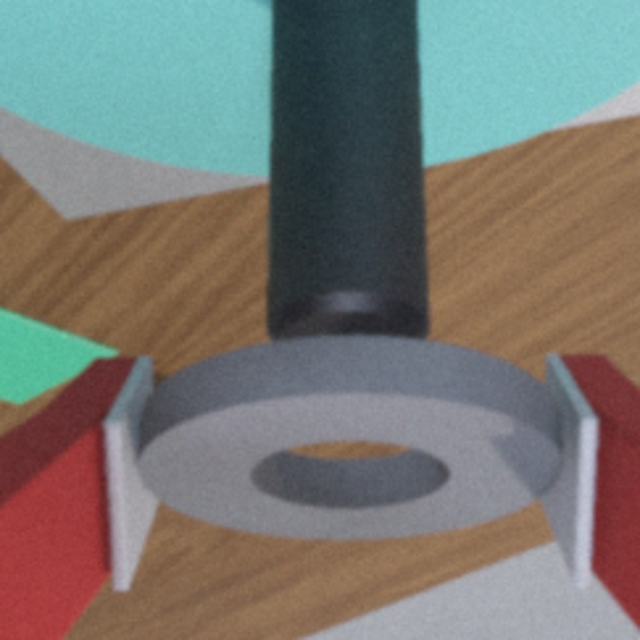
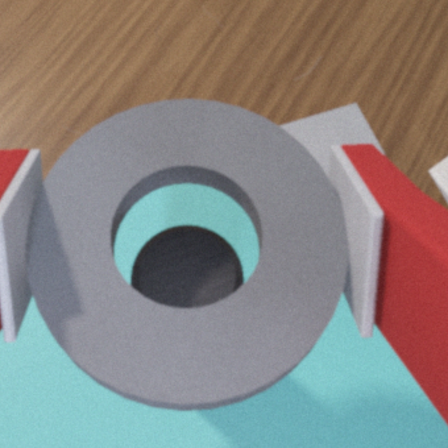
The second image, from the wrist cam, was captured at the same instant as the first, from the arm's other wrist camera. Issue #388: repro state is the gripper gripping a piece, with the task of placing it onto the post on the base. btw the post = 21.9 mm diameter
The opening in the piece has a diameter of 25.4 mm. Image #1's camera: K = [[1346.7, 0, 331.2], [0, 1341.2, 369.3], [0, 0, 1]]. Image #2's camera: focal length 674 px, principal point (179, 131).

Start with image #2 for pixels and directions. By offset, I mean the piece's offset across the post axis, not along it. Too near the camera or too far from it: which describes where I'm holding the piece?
Too far from it.
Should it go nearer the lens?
Yes
